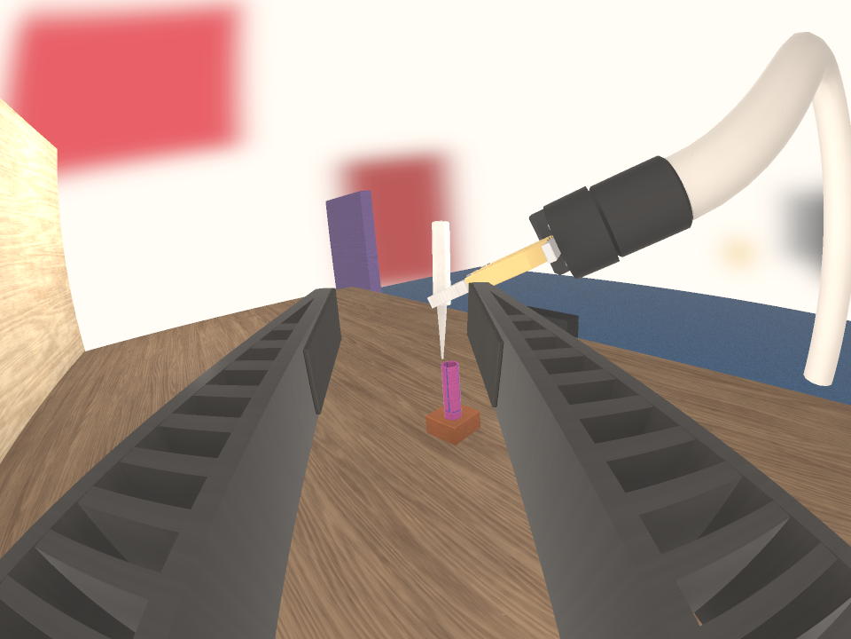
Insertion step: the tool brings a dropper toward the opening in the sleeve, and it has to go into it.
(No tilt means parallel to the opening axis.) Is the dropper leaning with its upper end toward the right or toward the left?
Its upper end is leaning toward the right.

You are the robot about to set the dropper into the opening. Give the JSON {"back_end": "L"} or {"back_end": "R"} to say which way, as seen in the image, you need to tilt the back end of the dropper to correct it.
{"back_end": "L"}

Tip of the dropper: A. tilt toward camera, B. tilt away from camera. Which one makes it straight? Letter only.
B

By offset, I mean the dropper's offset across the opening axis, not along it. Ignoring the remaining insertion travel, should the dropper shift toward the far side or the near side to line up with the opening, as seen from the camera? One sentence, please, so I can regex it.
It should shift toward the near side.

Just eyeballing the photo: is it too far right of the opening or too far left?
It's too far left.

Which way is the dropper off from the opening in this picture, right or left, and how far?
Left, 6.3 mm

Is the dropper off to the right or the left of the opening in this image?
The left
